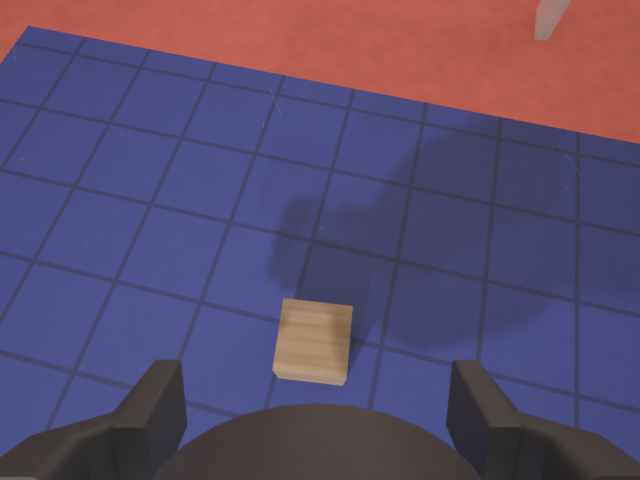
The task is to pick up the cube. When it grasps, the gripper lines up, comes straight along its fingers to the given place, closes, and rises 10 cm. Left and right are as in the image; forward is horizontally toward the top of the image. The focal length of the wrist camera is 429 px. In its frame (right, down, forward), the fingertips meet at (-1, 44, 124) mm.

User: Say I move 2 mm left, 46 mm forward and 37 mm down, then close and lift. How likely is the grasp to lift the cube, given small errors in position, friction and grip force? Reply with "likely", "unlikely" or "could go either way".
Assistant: could go either way

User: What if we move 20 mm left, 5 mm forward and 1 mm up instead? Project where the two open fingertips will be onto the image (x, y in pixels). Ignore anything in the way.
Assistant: (117, 373) and (378, 373)

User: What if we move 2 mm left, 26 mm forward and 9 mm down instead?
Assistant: (195, 312) and (424, 312)
